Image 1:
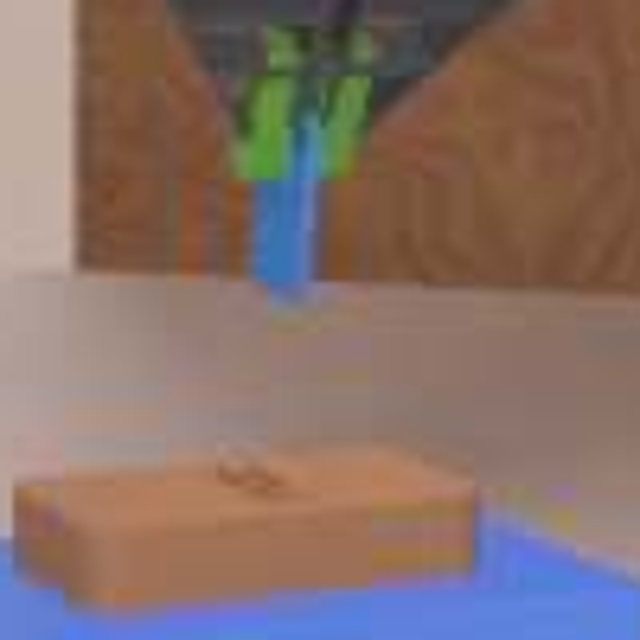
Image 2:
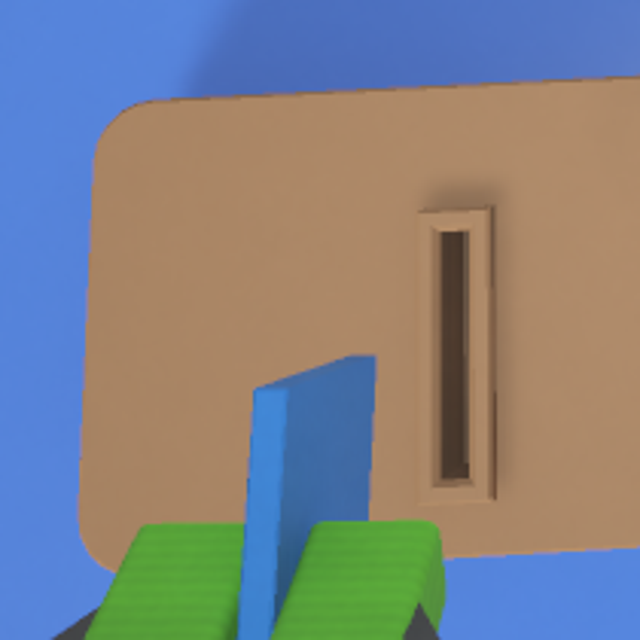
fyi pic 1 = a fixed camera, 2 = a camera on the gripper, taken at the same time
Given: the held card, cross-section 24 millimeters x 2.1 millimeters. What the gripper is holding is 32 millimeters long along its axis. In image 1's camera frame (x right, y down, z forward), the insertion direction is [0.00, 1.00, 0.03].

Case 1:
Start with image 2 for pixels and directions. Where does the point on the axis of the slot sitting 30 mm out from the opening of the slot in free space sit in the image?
(377, 380)

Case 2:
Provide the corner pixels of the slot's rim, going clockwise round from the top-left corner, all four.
(438, 231), (467, 230), (468, 479), (438, 481)

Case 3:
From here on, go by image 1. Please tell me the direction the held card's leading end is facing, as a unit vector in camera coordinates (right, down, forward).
[-0.07, 1.00, -0.01]

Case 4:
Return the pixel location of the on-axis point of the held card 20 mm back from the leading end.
(286, 180)

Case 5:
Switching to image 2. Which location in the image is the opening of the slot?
(453, 353)

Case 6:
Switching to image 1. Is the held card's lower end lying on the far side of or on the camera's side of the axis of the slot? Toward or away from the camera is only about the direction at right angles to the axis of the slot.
camera's side

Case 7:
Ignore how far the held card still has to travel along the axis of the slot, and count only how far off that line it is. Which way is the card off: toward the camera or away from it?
Toward the camera, 9.2 mm.

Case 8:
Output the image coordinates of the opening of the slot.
(263, 475)

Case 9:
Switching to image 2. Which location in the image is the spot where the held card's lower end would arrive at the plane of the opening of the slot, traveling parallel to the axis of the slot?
(446, 450)

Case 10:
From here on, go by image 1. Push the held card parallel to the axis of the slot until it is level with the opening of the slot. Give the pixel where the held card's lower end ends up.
(279, 484)

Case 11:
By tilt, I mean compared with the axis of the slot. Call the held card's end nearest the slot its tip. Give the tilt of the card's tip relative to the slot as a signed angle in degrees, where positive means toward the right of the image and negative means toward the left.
-4°

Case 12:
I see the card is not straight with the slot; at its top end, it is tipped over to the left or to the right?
It is tipped to the right.

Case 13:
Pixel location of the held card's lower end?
(278, 294)

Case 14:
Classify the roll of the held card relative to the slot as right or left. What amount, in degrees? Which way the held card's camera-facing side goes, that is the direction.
left, 3°

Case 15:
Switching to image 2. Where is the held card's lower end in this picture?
(356, 507)

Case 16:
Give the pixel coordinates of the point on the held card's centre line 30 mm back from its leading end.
(264, 585)

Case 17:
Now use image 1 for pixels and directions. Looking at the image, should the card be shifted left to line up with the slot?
Yes

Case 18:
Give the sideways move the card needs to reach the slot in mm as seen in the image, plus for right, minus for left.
-2.8 mm

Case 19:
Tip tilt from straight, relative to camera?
2° toward the camera.

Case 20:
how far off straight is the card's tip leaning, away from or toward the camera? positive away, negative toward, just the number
-2°

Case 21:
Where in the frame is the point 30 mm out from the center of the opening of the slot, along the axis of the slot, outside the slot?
(262, 307)

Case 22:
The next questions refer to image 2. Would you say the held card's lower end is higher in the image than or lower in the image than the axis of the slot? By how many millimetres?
lower, 9.6 mm

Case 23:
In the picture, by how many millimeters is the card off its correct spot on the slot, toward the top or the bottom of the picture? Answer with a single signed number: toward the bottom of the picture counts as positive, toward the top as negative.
+9.6 mm
